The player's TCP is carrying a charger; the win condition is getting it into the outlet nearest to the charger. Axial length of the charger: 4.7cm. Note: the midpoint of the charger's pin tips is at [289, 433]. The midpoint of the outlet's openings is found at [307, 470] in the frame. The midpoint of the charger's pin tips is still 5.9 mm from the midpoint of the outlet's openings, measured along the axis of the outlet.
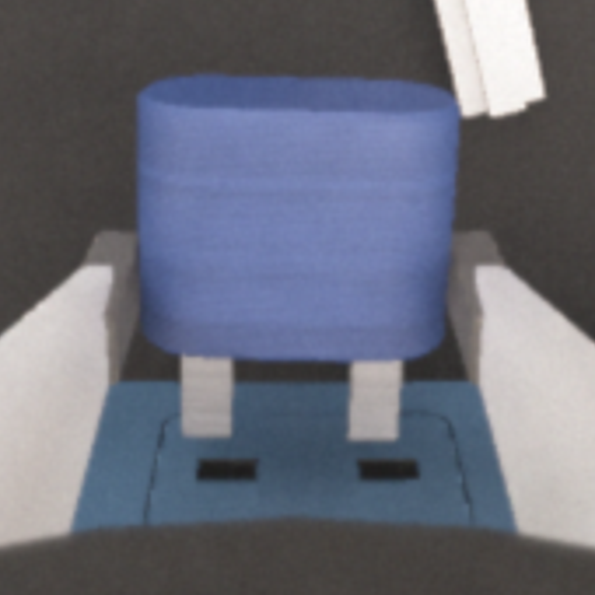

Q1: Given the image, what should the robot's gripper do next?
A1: Shift the charger 2 mm right. Then push it straight in.
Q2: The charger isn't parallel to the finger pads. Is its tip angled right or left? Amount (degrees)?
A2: Left, 1°
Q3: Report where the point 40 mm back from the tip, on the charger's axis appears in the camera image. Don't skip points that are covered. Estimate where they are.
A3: [297, 148]
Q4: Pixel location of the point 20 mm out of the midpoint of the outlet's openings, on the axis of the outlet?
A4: [308, 337]
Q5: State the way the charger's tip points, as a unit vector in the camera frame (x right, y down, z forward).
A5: [-0.03, 0.96, 0.28]
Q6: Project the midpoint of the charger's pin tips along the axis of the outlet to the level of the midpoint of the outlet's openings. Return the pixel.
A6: [289, 471]
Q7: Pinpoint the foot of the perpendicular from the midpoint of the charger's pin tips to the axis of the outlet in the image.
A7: [308, 432]
